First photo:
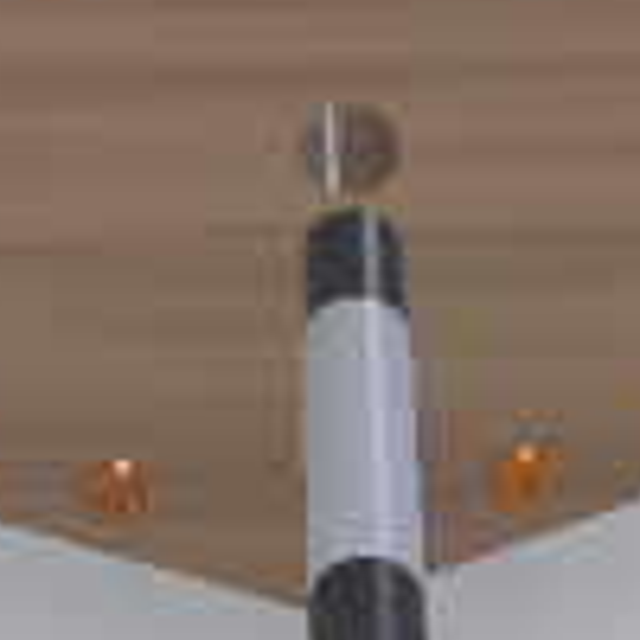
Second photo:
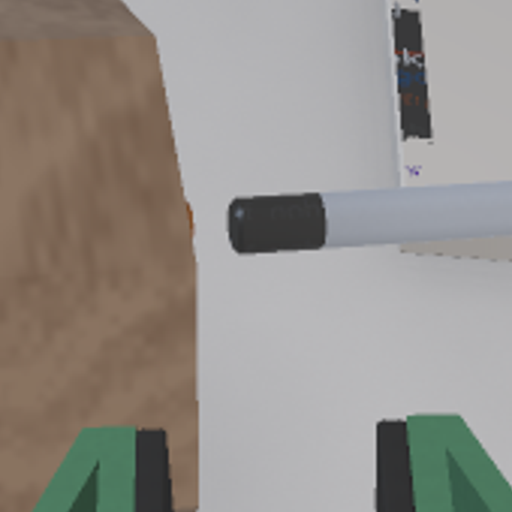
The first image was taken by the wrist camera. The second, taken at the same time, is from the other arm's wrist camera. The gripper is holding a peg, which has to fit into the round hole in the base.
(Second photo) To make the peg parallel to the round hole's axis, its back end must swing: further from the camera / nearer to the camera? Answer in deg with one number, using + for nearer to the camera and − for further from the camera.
0.0
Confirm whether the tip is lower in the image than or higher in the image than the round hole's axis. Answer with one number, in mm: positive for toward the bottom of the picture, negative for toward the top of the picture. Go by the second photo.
0
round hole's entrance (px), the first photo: (349, 150)
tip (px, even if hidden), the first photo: (353, 248)
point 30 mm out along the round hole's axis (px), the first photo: (360, 441)
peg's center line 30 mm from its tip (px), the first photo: (365, 564)
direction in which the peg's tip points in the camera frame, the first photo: [-0.06, -0.74, 0.67]
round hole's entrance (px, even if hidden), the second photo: (133, 233)
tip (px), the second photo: (232, 226)
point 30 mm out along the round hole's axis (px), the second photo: (400, 215)
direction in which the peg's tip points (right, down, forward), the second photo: [-0.96, 0.09, -0.28]
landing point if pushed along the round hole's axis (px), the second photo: (133, 233)
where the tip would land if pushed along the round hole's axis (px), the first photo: (349, 150)
